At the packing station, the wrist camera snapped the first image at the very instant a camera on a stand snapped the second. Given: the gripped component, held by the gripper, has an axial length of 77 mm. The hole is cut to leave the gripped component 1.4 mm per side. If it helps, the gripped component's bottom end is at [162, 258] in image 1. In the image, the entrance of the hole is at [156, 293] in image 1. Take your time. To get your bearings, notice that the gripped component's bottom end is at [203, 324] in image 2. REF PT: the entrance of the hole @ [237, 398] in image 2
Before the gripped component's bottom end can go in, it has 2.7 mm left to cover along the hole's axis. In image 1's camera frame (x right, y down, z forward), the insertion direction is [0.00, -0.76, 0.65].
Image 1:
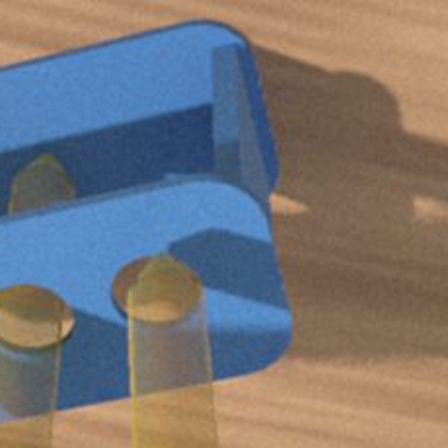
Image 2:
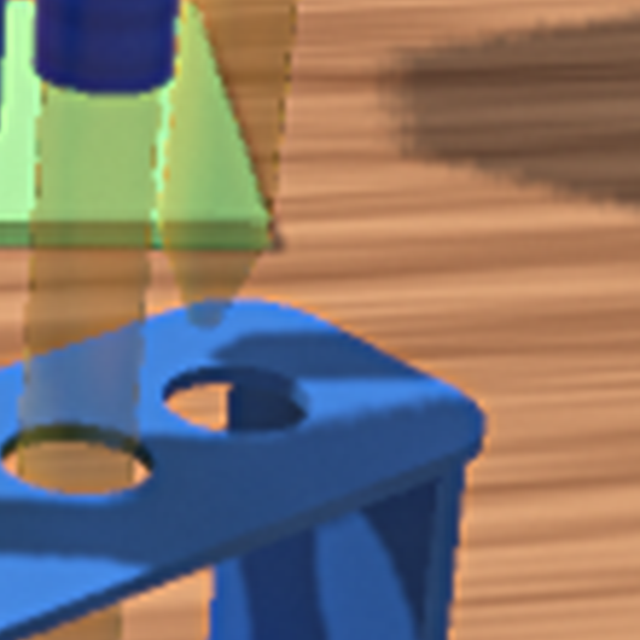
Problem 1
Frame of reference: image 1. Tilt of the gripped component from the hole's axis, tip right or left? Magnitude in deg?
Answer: Left, 3 deg
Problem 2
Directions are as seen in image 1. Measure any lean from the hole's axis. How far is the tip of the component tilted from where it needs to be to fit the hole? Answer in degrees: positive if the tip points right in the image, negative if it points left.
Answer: -3°
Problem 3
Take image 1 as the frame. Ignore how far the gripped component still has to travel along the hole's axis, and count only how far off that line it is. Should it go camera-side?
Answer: No.
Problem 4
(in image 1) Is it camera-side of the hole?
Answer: Yes.
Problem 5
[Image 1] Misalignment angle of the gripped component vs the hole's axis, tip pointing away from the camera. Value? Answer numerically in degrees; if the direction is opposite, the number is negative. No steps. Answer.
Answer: 1
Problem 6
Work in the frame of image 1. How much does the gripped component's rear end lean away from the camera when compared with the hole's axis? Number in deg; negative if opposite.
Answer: -1
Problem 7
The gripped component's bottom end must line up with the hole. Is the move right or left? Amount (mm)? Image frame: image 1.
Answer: Left, 1 mm
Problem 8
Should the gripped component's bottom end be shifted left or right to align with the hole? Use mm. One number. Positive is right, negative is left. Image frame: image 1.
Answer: -1
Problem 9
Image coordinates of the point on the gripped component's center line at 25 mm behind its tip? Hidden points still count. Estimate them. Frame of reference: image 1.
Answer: [173, 408]
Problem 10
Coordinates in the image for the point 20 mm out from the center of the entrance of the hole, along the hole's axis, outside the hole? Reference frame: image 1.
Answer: [154, 411]
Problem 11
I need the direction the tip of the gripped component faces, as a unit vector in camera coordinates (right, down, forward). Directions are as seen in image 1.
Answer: [-0.05, -0.74, 0.67]
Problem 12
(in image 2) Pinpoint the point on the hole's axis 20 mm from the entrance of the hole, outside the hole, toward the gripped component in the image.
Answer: [258, 149]
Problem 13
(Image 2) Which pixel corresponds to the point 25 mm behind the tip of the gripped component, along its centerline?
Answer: [239, 8]
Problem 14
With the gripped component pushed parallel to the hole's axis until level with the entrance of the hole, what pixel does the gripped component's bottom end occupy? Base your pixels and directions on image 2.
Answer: [200, 356]
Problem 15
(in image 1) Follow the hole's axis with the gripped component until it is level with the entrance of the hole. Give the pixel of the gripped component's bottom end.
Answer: [163, 244]
